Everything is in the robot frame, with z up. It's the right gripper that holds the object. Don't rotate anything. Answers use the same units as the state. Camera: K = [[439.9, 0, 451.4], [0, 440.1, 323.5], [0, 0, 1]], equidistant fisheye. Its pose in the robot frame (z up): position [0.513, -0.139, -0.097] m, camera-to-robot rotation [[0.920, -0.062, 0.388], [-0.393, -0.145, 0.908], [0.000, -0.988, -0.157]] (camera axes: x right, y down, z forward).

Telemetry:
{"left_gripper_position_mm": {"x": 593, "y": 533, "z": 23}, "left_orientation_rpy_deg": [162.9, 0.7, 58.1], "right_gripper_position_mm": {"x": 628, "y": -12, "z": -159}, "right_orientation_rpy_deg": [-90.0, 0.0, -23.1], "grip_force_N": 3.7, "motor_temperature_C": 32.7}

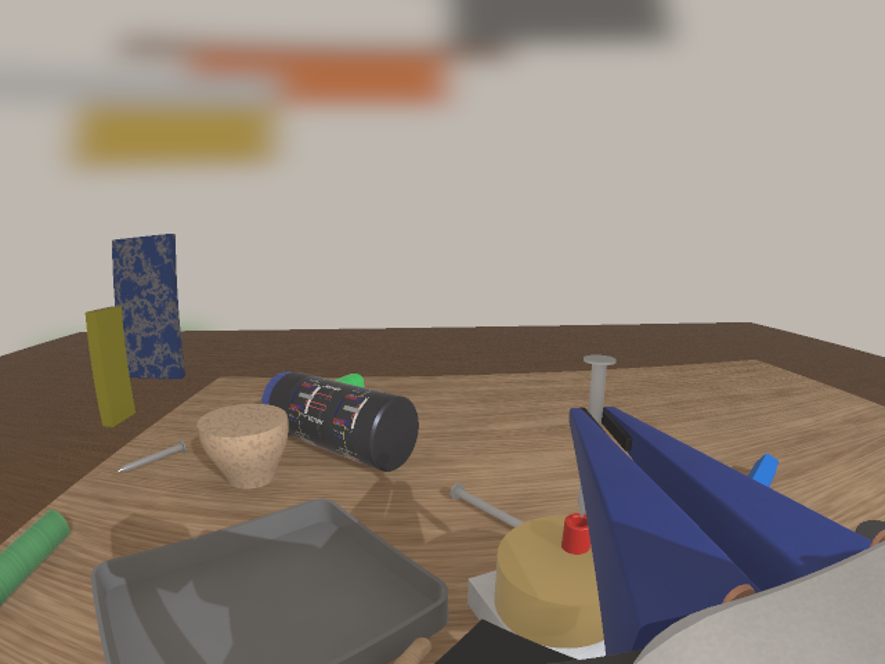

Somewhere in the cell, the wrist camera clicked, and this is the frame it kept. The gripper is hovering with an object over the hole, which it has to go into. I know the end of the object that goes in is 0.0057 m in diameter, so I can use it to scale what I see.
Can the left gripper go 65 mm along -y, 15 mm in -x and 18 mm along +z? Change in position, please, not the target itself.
{"x": -15, "y": -65, "z": 18}
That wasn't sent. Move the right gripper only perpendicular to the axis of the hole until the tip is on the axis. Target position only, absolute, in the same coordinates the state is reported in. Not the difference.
{"x": 628, "y": -11, "z": -159}
